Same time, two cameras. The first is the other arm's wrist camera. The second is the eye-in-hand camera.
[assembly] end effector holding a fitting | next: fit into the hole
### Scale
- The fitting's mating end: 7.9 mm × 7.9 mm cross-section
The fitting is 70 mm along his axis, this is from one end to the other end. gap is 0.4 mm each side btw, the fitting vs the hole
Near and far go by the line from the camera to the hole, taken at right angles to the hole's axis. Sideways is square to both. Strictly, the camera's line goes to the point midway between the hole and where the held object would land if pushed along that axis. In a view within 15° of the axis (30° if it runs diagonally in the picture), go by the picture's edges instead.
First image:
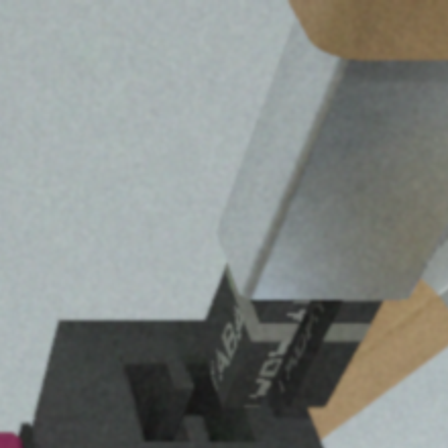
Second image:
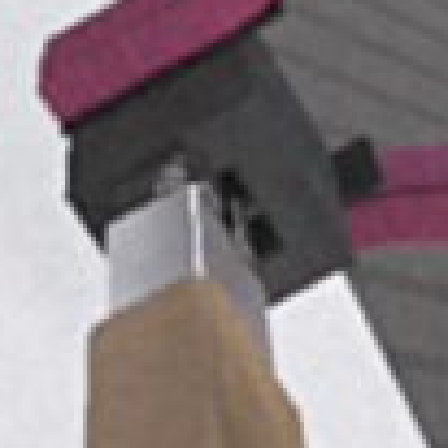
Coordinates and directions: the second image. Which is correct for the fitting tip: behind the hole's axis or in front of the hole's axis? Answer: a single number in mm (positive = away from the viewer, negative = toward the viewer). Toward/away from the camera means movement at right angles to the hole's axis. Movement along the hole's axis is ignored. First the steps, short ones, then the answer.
The second image: tip at [182, 202], hole at [212, 232]
The first image: tip at [258, 373], hole at [190, 398]
Let g be the gap along the axis, d the offset away from the second image's camera, and s the offset to the right in the second image
s ≈ -2.3 mm
In the second image it looks -2.7 mm out along the axis: 0.44 g + 0.9 d + 0.01 s = -2.7
In the first image it looks 3.5 mm out along the axis: 0.73 g - 0.03 d - 0.68 s = 3.5
Solving: g = 2.5 mm, d = -4.2 mm
Answer: -4.2
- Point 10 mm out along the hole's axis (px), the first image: [227, 304]
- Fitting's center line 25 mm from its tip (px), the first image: [391, 87]
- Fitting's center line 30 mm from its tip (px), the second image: [195, 383]
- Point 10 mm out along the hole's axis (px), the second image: [218, 285]
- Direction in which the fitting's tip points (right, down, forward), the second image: [-0.10, -0.40, 0.91]
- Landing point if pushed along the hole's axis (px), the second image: [181, 190]
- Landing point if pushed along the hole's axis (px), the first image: [248, 395]

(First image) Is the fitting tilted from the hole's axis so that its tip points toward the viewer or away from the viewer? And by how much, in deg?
0°

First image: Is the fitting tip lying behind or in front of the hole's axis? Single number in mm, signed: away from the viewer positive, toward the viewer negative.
2.6

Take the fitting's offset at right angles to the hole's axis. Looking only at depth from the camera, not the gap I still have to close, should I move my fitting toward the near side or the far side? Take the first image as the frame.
Toward the near side.

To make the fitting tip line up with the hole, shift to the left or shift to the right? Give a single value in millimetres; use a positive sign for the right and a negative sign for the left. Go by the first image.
-4.1

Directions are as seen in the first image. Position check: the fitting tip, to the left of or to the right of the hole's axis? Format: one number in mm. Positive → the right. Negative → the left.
4.1
